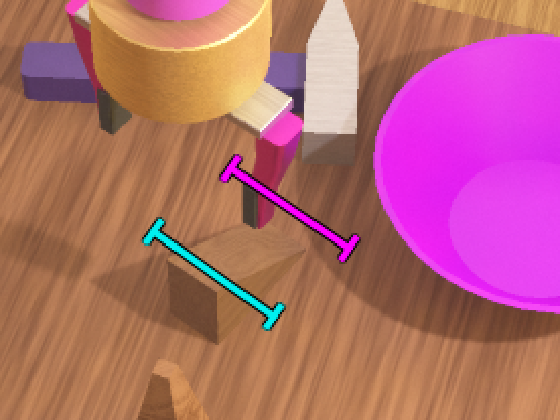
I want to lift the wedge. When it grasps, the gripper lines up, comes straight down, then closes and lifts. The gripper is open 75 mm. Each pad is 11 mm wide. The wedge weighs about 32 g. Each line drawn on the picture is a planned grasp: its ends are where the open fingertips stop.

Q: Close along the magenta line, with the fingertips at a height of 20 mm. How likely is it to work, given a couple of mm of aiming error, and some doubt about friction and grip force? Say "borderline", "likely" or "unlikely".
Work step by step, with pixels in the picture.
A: Open fingertips: (231, 168) and (348, 248)
Way in: clear.
Between the pads: nothing. They close 16 mm short of it.
Answer: unlikely
